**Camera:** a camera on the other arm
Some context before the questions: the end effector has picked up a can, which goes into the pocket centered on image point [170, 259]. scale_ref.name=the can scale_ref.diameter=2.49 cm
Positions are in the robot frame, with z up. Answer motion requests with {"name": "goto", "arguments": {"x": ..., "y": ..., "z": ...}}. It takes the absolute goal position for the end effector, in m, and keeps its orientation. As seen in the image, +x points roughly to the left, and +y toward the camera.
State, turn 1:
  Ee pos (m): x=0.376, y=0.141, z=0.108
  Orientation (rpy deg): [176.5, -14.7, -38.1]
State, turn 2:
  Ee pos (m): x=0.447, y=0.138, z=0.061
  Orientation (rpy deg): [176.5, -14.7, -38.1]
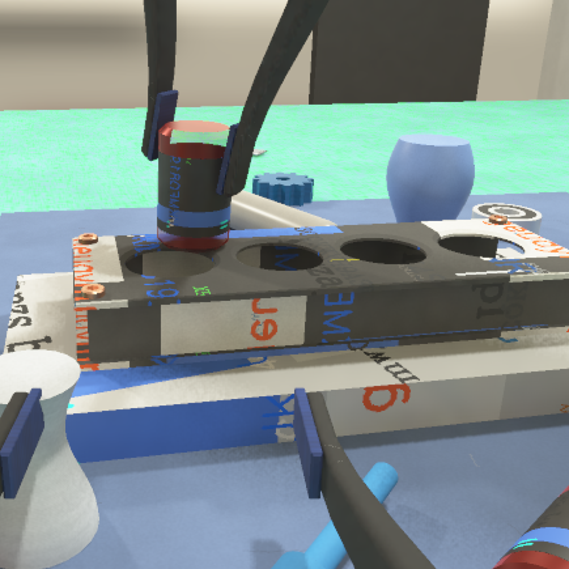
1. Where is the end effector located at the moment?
x=0.447, y=0.138, z=0.061

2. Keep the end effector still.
{"name": "goto", "arguments": {"x": 0.447, "y": 0.138, "z": 0.061}}
